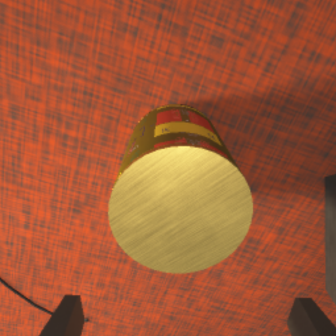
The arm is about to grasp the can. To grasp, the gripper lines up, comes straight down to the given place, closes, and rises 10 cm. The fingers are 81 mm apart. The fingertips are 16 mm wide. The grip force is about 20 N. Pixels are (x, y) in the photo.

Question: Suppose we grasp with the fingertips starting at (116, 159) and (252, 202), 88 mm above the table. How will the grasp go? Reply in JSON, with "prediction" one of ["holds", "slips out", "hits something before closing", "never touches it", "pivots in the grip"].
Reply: {"prediction": "holds"}
